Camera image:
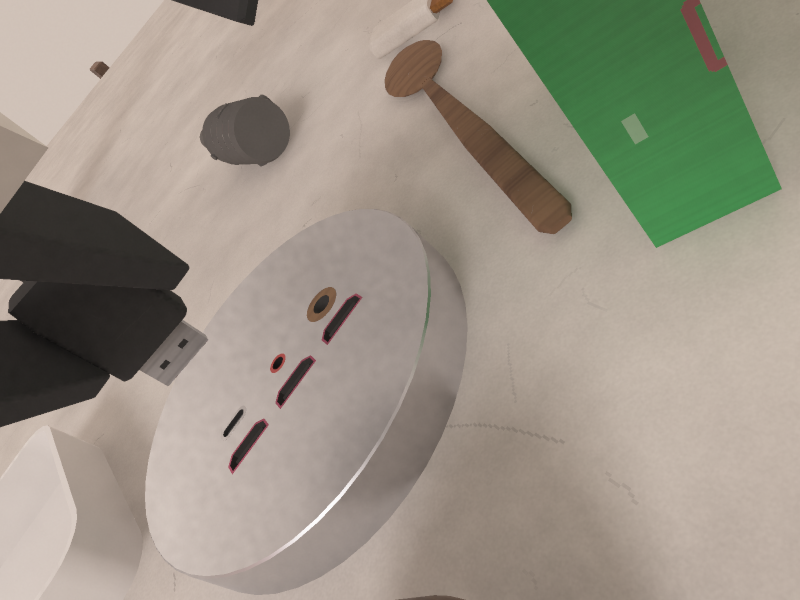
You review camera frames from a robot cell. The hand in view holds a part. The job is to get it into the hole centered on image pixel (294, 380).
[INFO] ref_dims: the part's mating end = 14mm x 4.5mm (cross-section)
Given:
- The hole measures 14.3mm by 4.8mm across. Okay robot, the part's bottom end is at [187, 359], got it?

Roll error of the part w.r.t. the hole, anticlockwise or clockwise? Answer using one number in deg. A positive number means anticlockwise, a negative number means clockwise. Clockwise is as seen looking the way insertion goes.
-4

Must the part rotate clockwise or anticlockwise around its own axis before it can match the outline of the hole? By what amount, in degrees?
4° anticlockwise

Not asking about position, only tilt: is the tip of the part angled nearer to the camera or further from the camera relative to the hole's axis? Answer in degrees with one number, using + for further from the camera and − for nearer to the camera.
+2

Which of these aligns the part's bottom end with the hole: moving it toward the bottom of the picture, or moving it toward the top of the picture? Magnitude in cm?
0.87 cm up

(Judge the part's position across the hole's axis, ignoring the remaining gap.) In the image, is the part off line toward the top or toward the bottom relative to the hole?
Toward the bottom
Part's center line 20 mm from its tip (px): [112, 313]
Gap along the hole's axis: 2.84 cm
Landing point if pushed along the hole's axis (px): [277, 410]
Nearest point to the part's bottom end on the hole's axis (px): [206, 326]
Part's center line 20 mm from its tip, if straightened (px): [109, 315]
